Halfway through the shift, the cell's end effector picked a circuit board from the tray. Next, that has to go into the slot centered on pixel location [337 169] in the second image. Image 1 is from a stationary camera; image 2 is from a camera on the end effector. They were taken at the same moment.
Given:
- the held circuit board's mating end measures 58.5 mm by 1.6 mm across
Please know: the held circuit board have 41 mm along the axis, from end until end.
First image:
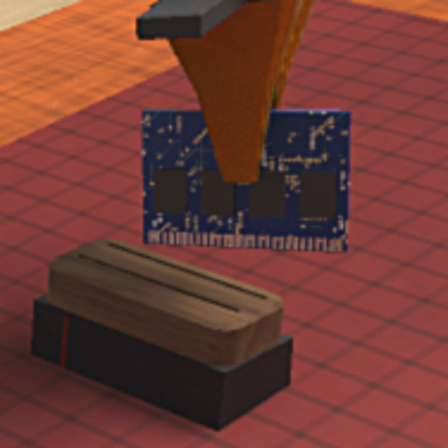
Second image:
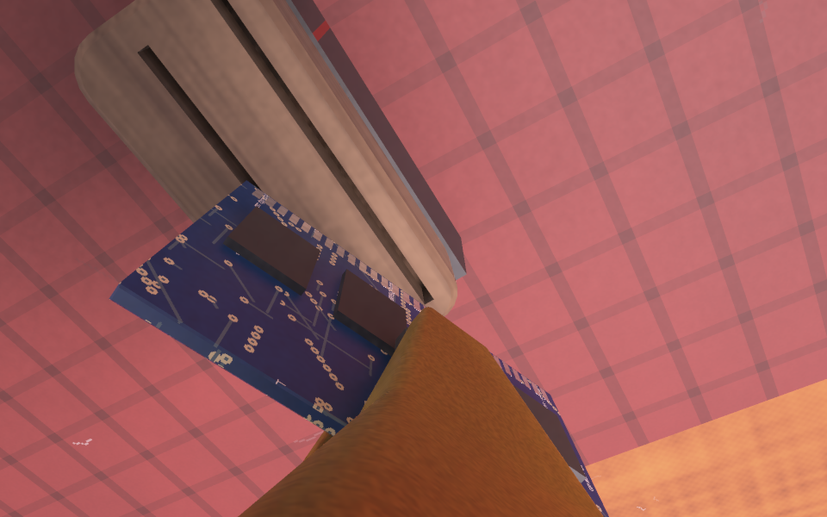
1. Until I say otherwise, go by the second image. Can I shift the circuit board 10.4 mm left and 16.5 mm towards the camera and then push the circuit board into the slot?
No. Swing the circuit board's back end 2 degrees right and 8 degrees away from the camera, pivoting on its leading end. Turn it 21 degrees clockwise, as seen from its back end. Then make that move, and guide it straight in.
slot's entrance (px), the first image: x=183, y=269
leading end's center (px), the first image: x=242, y=247
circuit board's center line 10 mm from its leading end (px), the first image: x=242, y=214
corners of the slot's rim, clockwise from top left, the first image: x=105, y=244, x=110, y=242, x=267, y=296, x=263, y=298
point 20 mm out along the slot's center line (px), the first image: x=189, y=208
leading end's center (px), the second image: x=406, y=298
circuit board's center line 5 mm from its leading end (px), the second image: x=407, y=312
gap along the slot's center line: 13.0 mm
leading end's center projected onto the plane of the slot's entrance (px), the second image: x=401, y=260
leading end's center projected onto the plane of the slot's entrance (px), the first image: x=238, y=288

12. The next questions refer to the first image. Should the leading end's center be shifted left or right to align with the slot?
left
